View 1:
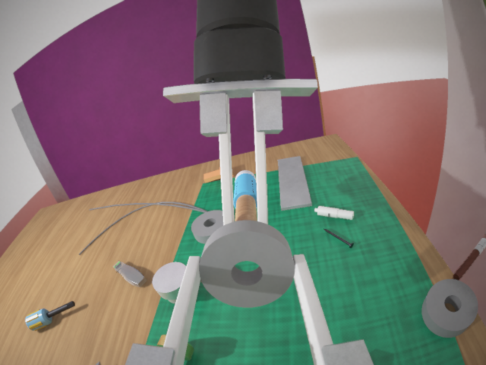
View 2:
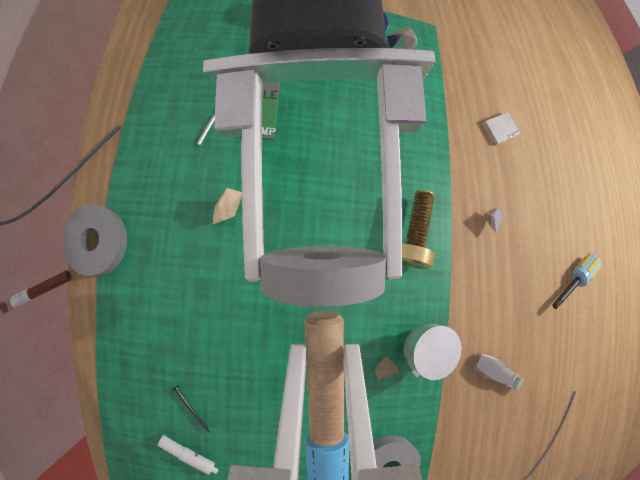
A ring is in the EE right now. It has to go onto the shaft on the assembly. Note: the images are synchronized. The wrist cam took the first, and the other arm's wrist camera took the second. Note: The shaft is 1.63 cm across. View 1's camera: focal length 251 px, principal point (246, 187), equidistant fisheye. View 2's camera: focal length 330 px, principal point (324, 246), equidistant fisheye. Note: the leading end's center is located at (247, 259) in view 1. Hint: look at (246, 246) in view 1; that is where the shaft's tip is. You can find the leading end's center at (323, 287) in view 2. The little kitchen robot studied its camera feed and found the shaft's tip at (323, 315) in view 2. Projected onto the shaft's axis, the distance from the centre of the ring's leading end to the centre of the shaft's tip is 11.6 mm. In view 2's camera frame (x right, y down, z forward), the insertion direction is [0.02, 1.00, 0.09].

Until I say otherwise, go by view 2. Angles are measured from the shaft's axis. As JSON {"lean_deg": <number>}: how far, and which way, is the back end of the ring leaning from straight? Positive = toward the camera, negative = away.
{"lean_deg": 3}
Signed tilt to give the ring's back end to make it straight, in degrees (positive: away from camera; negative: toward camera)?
+3°
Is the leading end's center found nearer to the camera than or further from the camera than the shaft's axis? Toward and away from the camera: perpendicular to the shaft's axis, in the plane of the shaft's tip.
further
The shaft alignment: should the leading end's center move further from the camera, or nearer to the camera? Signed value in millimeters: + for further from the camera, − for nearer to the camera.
-2.0
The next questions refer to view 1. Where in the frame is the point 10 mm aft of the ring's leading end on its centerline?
(246, 270)
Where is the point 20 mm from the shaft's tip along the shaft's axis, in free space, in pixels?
(247, 266)
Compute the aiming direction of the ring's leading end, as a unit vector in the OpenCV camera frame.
[0.01, -0.29, 0.96]
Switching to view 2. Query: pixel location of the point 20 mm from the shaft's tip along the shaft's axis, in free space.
(322, 268)
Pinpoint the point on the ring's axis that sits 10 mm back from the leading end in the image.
(323, 263)
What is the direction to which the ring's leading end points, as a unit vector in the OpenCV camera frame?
[0.01, 0.99, 0.15]
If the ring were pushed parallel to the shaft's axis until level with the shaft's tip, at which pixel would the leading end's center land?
(323, 313)
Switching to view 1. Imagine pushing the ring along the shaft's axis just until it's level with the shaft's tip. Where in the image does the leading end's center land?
(246, 248)
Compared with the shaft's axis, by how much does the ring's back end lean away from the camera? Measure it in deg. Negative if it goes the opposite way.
-3
